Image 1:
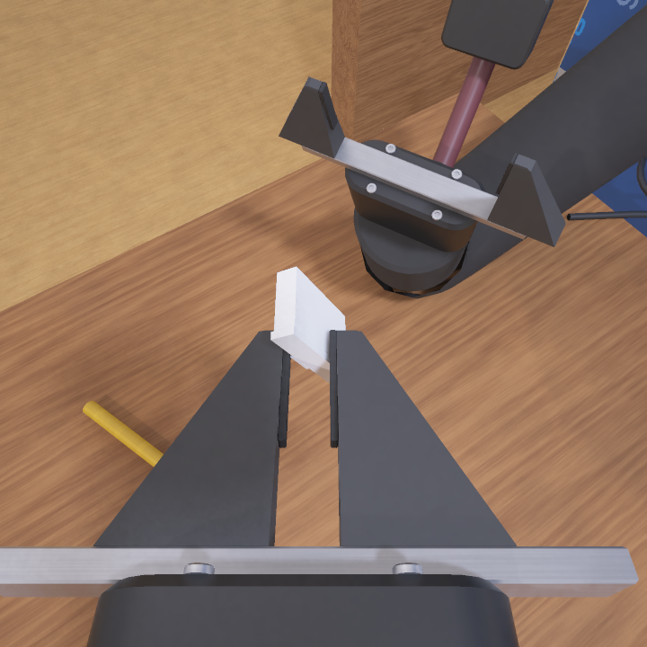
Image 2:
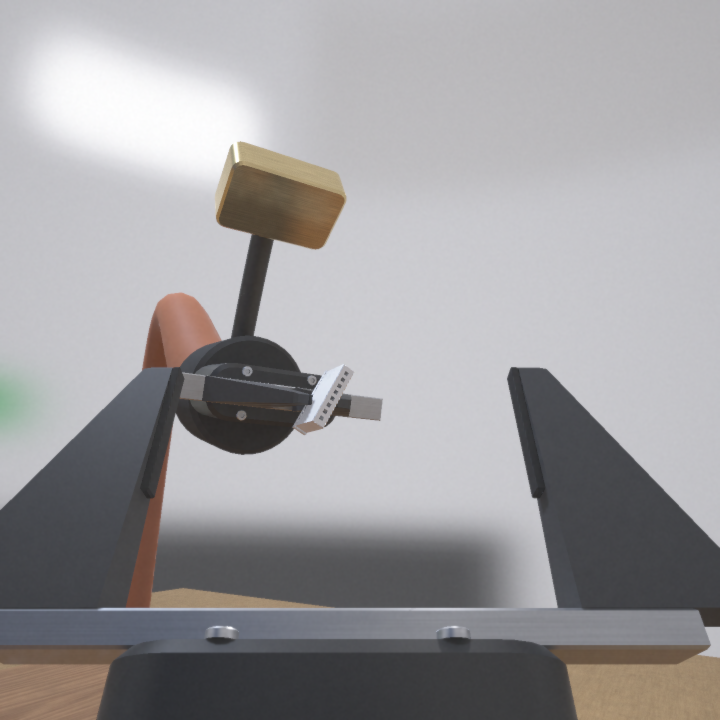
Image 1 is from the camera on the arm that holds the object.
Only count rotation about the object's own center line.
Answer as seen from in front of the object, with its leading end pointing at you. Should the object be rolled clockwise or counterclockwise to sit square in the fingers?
counterclockwise
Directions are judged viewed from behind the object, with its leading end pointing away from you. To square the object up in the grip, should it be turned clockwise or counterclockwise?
clockwise
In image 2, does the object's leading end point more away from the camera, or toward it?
toward
